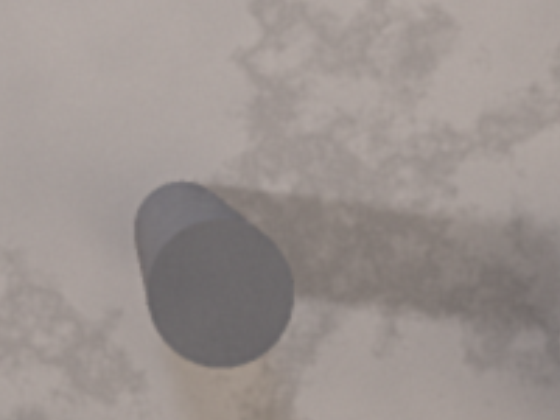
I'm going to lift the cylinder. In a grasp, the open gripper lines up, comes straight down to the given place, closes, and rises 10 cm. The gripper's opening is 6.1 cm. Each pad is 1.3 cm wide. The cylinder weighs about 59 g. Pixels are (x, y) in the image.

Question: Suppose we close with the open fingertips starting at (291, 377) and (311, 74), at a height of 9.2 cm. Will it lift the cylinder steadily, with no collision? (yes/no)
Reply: no
